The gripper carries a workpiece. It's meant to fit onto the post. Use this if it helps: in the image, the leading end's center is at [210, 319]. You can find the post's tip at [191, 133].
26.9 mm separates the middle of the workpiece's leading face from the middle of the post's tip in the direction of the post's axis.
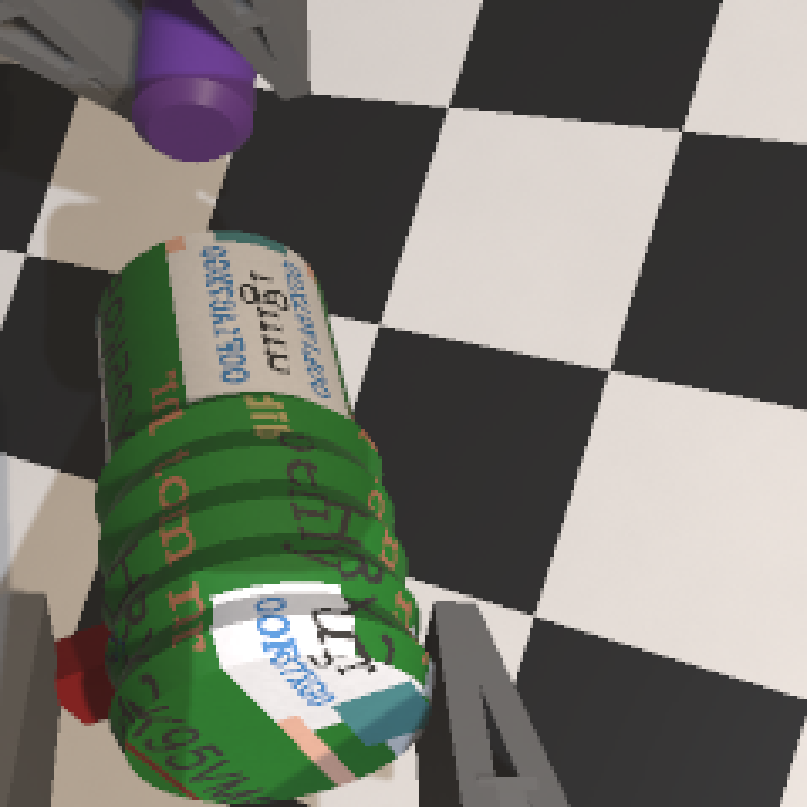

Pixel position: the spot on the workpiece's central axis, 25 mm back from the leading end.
[239, 497]
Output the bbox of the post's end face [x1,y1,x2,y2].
[146, 103, 235, 162]
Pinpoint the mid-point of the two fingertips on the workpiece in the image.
[238, 647]
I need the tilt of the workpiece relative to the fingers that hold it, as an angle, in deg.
9°
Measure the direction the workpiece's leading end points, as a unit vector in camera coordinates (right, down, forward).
[-0.13, -0.78, 0.62]
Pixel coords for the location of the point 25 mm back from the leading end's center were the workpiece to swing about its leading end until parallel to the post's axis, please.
[197, 531]
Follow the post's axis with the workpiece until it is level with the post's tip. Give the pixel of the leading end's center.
[223, 123]
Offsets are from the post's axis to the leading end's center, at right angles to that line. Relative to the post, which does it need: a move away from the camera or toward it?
away
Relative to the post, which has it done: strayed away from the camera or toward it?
toward
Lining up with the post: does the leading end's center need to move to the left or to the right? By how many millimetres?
Left, 3.7 mm
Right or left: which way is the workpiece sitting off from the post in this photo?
right
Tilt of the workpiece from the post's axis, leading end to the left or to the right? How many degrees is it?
Left, 9°
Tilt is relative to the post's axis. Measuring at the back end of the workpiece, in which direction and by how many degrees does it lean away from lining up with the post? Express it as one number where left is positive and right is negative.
-9°
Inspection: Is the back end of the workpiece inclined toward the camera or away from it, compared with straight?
The back end is inclined 16° toward the camera.
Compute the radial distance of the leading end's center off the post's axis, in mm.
4.4 mm
